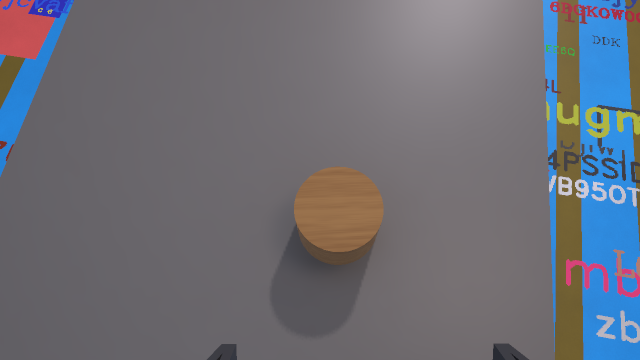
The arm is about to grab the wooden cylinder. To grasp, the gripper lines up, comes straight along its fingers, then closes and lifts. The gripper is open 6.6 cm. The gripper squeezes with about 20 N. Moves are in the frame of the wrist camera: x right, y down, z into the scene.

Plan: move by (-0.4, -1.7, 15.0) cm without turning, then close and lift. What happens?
It's held firmly, and lifts cleanly.

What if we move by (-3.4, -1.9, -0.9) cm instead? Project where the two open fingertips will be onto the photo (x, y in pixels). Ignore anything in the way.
(89, 288) and (363, 287)

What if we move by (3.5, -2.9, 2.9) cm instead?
(361, 229) and (569, 228)

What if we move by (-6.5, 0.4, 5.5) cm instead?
(90, 309) and (264, 309)

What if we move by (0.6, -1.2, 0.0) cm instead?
(259, 309) and (516, 308)

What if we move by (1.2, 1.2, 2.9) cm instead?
(289, 357) and (496, 357)
